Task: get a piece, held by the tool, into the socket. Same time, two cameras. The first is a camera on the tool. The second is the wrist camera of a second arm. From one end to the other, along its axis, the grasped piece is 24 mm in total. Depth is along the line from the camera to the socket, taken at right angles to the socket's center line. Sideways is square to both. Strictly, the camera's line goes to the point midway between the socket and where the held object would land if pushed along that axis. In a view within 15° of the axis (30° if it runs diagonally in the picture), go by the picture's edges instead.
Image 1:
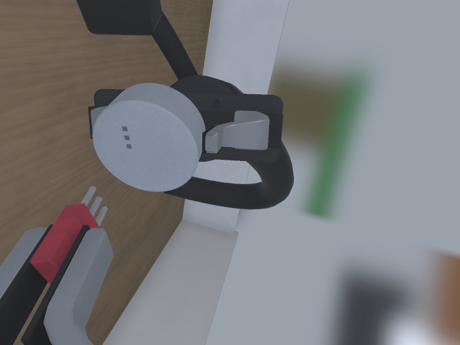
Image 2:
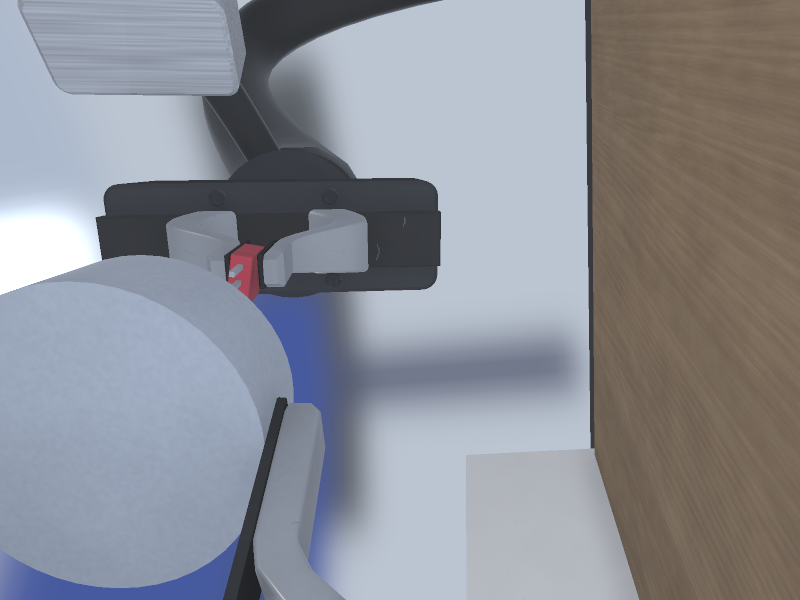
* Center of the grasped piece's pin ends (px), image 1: (99, 198)
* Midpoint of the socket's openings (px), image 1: (126, 138)
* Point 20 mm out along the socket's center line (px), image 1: (100, 172)
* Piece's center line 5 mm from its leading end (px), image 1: (92, 211)
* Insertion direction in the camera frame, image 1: [0.11, -0.59, 0.80]
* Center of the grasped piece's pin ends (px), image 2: (229, 291)
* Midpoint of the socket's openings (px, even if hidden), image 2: (195, 353)
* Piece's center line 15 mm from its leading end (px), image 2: (245, 275)
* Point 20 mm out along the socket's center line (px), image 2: (239, 312)
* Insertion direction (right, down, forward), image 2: [-0.01, 0.26, -0.97]
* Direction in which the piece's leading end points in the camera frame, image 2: [0.08, 0.25, -0.96]
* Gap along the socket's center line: 32 mm
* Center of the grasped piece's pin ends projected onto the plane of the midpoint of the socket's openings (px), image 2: (155, 347)
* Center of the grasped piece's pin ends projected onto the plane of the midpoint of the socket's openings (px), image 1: (141, 136)

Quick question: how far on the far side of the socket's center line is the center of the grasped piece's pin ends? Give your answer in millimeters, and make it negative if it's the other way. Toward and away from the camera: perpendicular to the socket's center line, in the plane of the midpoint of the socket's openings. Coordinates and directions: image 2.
4

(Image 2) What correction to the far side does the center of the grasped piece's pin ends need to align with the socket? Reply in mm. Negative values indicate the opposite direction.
-4

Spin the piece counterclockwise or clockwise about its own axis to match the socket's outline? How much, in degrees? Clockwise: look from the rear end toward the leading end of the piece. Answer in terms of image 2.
10 deg clockwise

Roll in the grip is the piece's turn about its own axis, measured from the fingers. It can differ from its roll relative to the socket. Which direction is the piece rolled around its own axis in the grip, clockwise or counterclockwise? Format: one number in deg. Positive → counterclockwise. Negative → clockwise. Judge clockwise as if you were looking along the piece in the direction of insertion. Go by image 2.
11

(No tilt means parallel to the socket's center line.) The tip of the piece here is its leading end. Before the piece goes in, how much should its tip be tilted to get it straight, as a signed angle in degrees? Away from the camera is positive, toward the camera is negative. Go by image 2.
+4°

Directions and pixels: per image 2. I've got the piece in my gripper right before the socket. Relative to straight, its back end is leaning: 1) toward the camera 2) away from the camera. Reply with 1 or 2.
2

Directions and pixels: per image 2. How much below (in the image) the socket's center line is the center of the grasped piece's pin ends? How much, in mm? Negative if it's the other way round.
-4

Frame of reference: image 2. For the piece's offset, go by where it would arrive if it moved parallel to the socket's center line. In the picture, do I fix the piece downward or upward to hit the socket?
Fix it downward in the picture.

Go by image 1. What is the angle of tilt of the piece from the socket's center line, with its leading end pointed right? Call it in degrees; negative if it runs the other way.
-4

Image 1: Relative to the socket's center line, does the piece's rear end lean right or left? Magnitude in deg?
4 deg right
